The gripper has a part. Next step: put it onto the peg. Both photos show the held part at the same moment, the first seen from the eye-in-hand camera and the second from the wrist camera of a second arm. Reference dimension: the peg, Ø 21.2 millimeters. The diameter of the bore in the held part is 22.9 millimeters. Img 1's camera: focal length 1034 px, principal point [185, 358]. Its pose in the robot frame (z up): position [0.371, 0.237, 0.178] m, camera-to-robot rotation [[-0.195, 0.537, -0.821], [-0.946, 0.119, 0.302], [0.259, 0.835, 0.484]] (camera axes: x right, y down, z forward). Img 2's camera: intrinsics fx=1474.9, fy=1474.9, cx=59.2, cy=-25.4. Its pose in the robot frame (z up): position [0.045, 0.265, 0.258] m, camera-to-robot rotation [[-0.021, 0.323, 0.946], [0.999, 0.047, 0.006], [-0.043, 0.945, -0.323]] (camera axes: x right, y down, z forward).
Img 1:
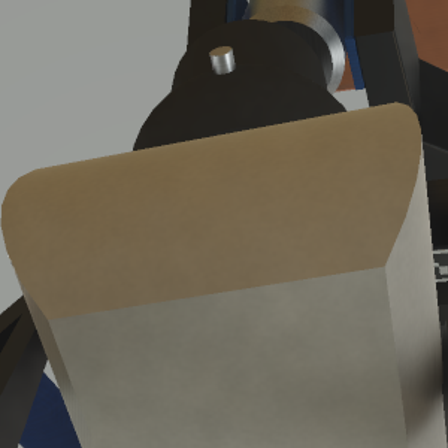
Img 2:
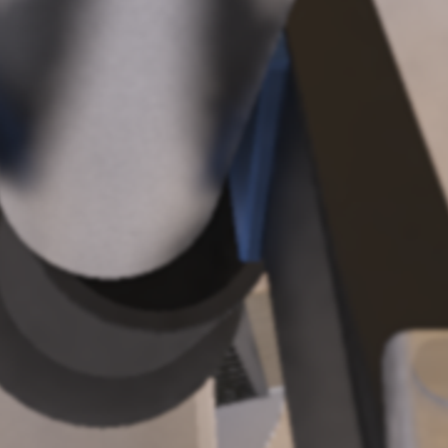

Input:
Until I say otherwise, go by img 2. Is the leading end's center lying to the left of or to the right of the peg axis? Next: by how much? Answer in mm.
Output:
5 mm right

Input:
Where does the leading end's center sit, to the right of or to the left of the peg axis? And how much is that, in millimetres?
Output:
5 mm right

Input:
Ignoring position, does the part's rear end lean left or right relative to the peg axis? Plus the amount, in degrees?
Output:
7° left

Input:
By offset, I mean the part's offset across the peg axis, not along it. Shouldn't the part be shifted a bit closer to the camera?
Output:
Yes

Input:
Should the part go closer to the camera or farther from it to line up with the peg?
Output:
Closer

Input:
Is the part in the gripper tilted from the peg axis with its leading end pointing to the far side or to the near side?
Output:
far side

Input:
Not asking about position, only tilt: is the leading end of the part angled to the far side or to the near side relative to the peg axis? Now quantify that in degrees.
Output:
2° to the far side
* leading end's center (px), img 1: [248, 95]
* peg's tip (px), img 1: [285, 66]
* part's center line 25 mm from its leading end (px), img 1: [248, 160]
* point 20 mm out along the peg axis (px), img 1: [272, 114]
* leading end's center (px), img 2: [151, 199]
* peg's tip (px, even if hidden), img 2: [106, 170]
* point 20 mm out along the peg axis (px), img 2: [99, 226]
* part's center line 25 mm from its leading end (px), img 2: [109, 259]
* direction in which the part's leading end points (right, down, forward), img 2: [0.14, -0.42, -0.90]
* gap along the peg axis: 12 mm
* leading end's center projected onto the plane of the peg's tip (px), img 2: [160, 163]
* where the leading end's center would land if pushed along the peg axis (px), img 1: [258, 67]
